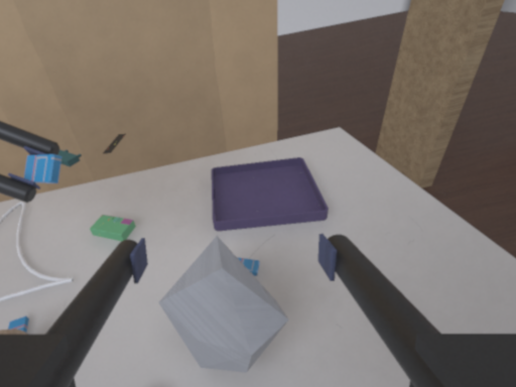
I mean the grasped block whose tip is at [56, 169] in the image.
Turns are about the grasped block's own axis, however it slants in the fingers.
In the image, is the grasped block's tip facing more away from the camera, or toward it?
Toward
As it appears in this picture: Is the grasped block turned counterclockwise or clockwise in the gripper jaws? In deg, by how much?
Counterclockwise, 18°
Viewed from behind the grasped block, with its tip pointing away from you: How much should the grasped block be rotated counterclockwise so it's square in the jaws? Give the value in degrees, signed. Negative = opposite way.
+18
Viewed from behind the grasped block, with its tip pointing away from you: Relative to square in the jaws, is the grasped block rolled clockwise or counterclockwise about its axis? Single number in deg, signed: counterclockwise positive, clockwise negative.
-18
